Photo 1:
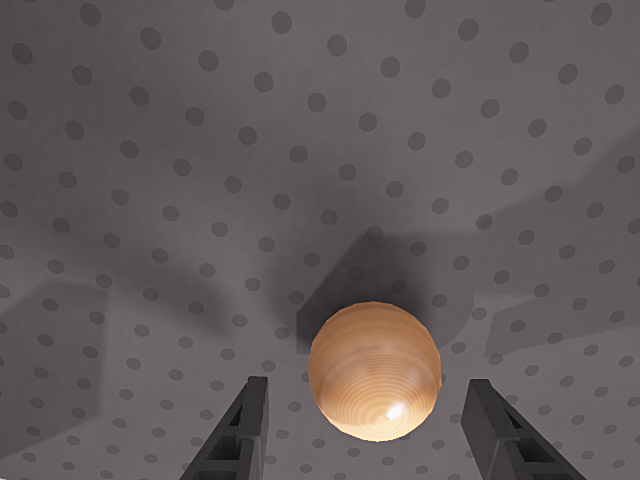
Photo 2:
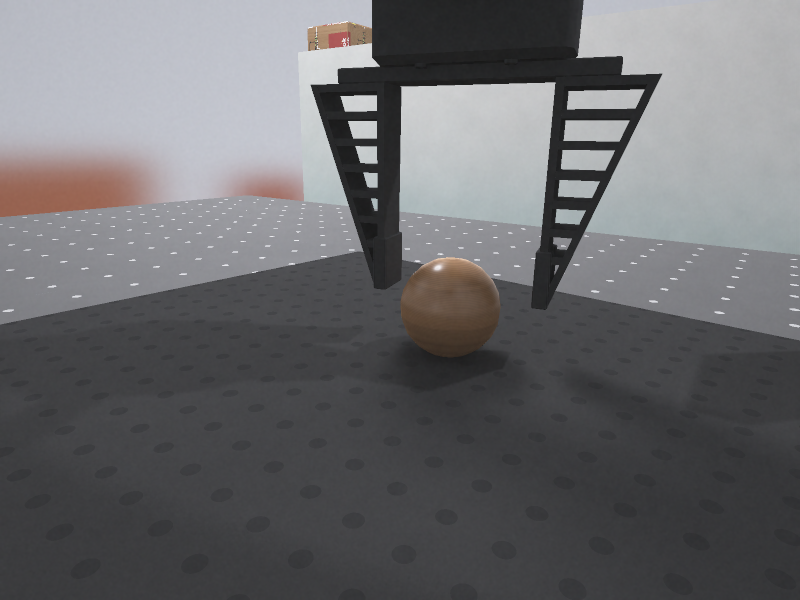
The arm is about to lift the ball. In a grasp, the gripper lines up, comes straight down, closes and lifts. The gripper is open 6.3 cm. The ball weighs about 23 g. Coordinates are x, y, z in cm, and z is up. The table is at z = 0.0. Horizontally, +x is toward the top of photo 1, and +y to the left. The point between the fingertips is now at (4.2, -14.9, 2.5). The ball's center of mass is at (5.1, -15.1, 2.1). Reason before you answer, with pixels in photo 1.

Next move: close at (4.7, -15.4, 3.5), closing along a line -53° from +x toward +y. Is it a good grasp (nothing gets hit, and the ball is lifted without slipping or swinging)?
Open fingertips: (304, 459) and (485, 361)
Their height above the table: 3.5 cm
Way in: clear.
The fingers overlap it by 0.7 cm from their tips.
They meet a corner or a slope.
That's too steep for friction to hold.
Answer: No.
